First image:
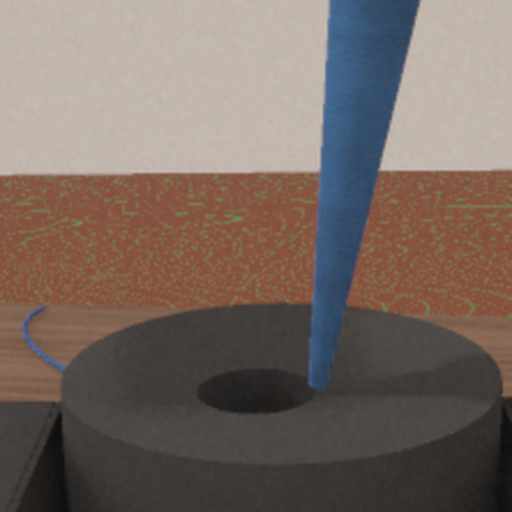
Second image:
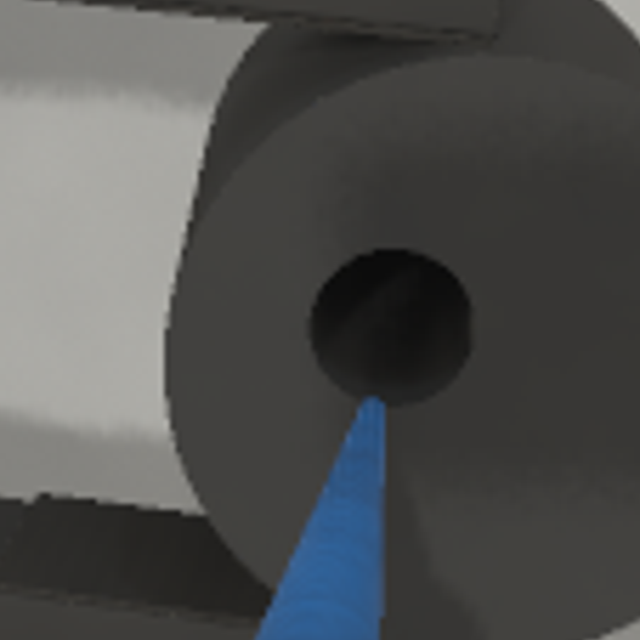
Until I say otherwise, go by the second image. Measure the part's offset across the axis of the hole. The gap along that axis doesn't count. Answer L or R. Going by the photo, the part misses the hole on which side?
L

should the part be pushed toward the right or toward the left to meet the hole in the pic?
toward the right

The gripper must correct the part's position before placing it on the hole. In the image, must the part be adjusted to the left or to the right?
To the right

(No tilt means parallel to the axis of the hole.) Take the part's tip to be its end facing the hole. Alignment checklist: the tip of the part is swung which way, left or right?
right

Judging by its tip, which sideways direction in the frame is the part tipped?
Right

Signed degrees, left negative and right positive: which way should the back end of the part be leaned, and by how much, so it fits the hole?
+7°

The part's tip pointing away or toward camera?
toward

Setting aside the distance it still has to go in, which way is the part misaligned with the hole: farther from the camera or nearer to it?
Farther

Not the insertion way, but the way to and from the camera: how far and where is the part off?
5.9 mm too far from the camera
